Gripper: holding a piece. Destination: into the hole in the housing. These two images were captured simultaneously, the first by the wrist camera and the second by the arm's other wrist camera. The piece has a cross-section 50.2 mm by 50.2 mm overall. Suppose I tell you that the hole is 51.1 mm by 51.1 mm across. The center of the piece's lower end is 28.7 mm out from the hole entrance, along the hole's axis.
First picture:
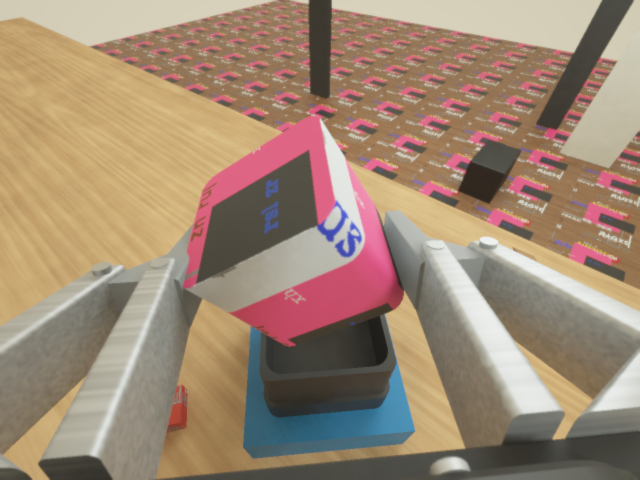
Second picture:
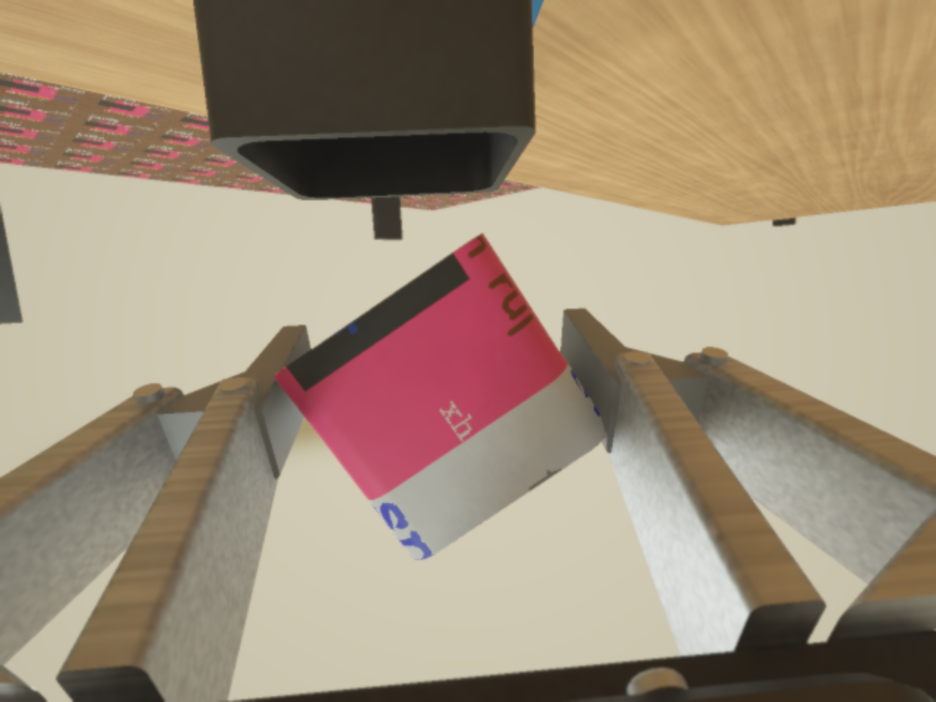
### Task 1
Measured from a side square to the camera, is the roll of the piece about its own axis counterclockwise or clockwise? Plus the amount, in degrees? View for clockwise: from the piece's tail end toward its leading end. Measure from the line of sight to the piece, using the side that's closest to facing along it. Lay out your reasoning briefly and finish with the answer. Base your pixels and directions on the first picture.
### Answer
Across its leading end, its midline runs from [279, 293] to [390, 245]
Square to the camera, that would run from [285, 316] to [375, 226]
So it's rolled about 29° clockwise
Answer: 29° clockwise

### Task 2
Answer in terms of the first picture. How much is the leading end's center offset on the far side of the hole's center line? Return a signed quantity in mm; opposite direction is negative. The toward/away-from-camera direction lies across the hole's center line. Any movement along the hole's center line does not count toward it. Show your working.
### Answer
The first picture: leading end at [330, 271], hole at [322, 313]
The second picture: leading end at [387, 301], hole at [390, 172]
Let g be the gap along the axis, d the offset away from the first picture's camera, and s the offset to the right in the first picture
s ≈ 2.7 mm
In the first picture it looks 16.3 mm out along the axis: 0.49 g + 0.87 d - 0.02 s = 16.3
In the second picture it looks 28.5 mm out along the axis: 0.97 g + 0.23 d - 0.01 s = 28.5
Solving: g = 28.8 mm, d = 2.6 mm
Answer: 2.6

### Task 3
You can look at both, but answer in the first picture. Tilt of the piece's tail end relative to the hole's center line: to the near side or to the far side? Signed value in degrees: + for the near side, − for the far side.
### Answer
5

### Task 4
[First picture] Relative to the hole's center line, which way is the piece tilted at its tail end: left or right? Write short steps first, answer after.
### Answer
Leading end at [330, 271]
30 mm back along its center line: [287, 227]
If it were straight, that would be at [333, 215]
The difference has a component of 46.4 px left
At about 3.05 px/mm, that's 46.4 / 3.05 = 15.2 mm
Its tail end leans asin(15.2 / 30) = 30° that way, so its leading end points right
Answer: Left
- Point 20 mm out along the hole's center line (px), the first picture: [323, 288]
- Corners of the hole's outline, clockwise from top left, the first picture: [267, 272], [367, 265], [391, 364], [265, 375]
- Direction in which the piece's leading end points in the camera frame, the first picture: [0.52, 0.55, 0.66]
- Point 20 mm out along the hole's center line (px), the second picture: [397, 263]
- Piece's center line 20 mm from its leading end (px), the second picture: [435, 369]
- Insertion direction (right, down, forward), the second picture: [-0.06, -0.99, -0.14]
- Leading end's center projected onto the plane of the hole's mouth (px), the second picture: [377, 175]
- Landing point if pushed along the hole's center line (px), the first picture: [329, 308]

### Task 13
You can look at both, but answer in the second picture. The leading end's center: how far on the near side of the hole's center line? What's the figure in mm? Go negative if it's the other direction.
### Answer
-2.4
